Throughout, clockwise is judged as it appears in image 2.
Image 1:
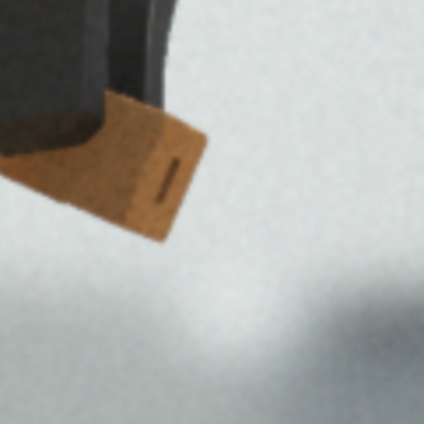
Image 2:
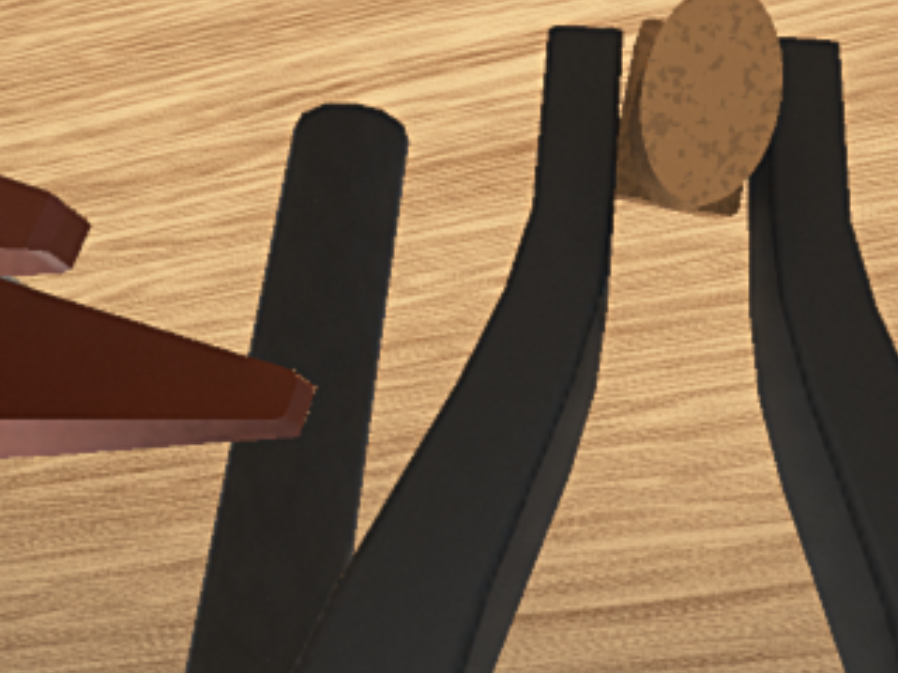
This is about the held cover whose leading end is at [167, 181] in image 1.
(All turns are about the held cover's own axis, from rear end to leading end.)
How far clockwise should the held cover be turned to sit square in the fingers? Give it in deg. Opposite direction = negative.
-8
